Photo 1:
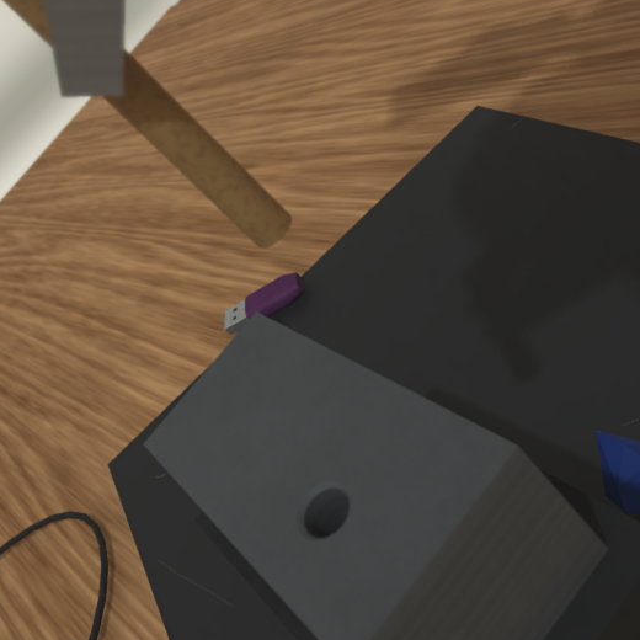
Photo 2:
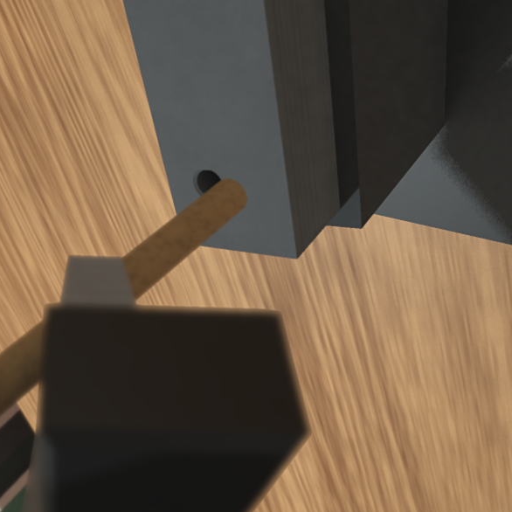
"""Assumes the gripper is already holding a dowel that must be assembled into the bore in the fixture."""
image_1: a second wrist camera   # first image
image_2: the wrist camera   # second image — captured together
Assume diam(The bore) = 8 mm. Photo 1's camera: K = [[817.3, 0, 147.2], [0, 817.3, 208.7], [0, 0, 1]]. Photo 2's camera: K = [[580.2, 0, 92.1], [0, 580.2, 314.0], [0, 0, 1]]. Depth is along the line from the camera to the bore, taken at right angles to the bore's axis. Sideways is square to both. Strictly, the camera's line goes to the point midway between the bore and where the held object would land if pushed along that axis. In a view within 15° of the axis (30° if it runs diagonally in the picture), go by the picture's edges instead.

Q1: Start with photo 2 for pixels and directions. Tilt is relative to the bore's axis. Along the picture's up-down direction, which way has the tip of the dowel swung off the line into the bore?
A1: Downward
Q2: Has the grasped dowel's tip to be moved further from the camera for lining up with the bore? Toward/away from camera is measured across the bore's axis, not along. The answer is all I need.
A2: yes
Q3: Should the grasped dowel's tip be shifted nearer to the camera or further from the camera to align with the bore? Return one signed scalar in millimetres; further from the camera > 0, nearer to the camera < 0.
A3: 30.2
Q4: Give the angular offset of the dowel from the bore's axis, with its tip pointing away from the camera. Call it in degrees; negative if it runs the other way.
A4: -1
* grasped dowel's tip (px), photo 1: (274, 230)
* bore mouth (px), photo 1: (323, 509)
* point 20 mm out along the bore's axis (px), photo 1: (240, 432)
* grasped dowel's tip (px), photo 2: (231, 195)
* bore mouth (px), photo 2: (208, 185)
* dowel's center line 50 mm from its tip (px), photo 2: (47, 345)
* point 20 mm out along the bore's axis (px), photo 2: (164, 223)
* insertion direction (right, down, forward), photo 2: [0.64, -0.58, 0.50]
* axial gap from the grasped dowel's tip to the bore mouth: 29.1 mm
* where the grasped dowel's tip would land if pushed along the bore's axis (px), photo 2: (300, 131)
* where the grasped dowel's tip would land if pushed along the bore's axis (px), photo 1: (377, 343)
